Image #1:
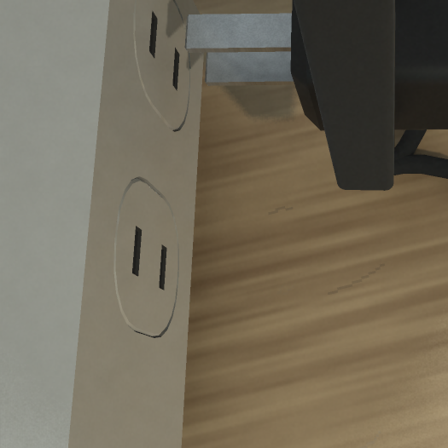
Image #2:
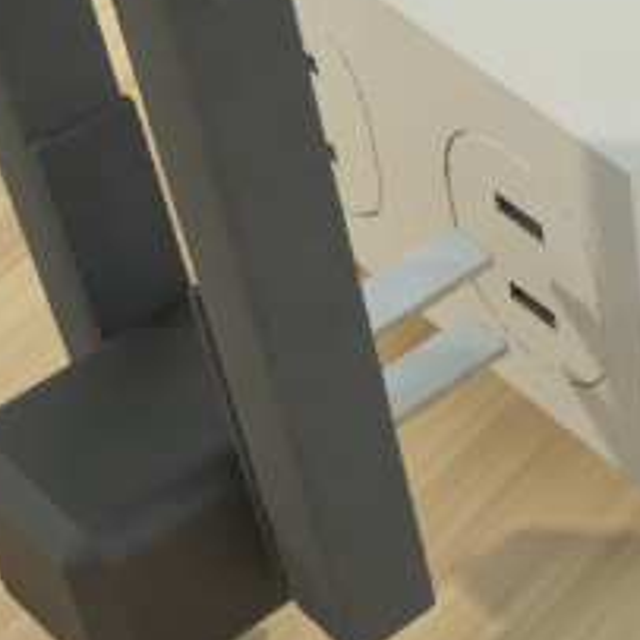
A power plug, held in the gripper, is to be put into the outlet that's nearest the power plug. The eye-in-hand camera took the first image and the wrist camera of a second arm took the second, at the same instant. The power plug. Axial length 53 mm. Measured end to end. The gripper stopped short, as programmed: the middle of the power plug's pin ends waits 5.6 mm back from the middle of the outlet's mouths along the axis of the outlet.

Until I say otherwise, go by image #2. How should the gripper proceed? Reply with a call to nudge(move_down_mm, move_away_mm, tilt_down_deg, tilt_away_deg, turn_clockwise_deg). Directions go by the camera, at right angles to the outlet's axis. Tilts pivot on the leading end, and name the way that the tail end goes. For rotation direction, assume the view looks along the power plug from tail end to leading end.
nudge(0.1, 0.2, 0, 0, 0)
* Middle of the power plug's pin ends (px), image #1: x=196, y=51
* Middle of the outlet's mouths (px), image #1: x=165, y=52
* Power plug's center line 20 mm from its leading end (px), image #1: x=310, y=50
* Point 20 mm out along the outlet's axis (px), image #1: x=278, y=51
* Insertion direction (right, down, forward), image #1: [-1.00, 0.01, -0.01]
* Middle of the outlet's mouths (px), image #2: x=526, y=262
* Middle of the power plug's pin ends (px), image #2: x=483, y=288
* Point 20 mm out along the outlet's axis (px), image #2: x=370, y=363
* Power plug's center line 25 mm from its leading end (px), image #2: x=282, y=419
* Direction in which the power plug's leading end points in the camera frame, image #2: [0.69, -0.52, 0.51]
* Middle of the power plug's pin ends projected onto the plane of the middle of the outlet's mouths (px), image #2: x=526, y=261
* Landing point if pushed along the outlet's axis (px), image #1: x=164, y=52
